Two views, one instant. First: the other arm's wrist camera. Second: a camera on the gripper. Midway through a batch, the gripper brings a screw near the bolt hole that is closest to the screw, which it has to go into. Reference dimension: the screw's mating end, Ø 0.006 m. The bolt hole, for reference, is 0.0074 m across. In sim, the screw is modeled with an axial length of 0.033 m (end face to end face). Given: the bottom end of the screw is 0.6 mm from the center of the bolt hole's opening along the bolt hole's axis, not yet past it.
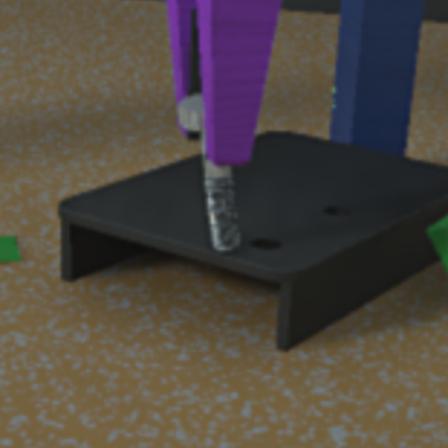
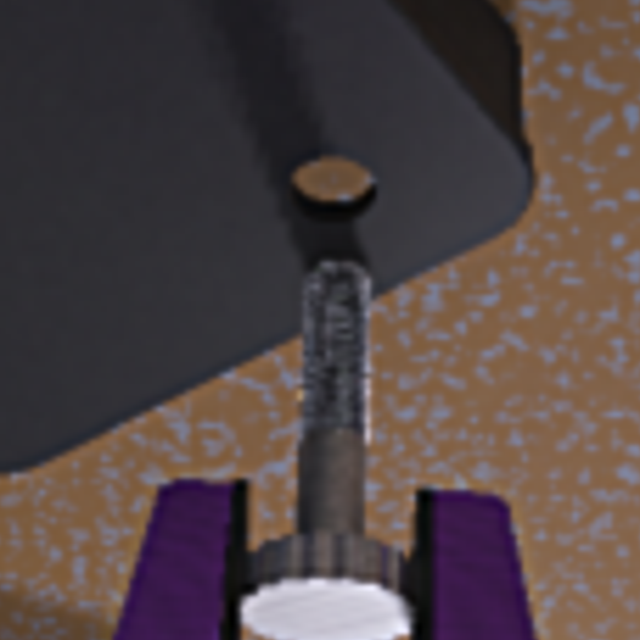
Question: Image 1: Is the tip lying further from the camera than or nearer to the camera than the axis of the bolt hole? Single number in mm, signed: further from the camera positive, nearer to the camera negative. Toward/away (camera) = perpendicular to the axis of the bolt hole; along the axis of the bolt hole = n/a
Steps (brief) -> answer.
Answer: Image 1: tip at [226, 245], bolt hole at [266, 244]
Image 2: tip at [338, 279], bolt hole at [332, 191]
Let g be the gap along the axis, d the offset away from image 1's camera, and s the offset to the right in image 1
s ≈ -9.1 mm
In image 1 it looks -0.8 mm out along the axis: 0.94 g + 0.33 d + 0.01 s = -0.8
In image 2 it looks 0.9 mm across the axis (right is positive): -0.95 d + 0.31 s = 0.9
Solving: g = 0.6 mm, d = -3.9 mm
=> -3.9
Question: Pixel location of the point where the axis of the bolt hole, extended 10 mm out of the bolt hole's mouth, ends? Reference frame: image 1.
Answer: [268, 202]
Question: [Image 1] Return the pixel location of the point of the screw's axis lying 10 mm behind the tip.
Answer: [221, 203]
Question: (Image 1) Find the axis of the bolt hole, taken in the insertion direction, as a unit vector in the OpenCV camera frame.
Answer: [-0.06, 0.88, 0.46]
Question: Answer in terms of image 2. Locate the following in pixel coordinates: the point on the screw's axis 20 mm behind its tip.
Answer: [331, 475]
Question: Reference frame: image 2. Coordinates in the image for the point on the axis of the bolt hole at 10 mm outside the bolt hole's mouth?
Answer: [328, 277]
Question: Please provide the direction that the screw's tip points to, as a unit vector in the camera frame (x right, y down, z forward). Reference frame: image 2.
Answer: [0.06, -0.90, 0.42]
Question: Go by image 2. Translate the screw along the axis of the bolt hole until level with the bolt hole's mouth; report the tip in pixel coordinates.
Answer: [338, 275]
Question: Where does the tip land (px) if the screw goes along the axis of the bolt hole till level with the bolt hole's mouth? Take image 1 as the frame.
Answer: [226, 247]
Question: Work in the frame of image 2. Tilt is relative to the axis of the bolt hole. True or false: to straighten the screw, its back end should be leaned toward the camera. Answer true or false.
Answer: true
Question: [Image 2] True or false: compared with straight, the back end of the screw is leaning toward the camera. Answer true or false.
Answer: false
